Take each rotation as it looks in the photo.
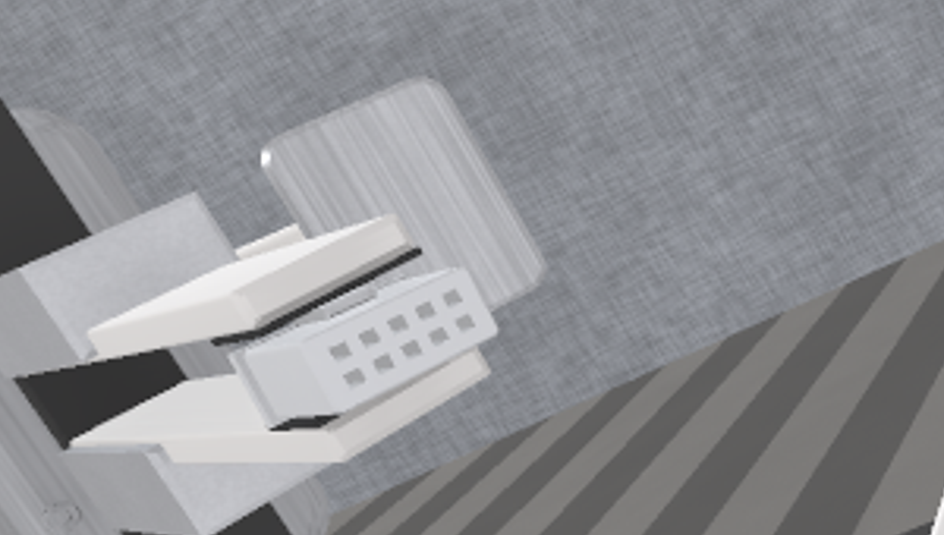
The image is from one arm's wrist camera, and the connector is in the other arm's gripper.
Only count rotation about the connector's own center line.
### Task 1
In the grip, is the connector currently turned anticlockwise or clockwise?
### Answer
clockwise
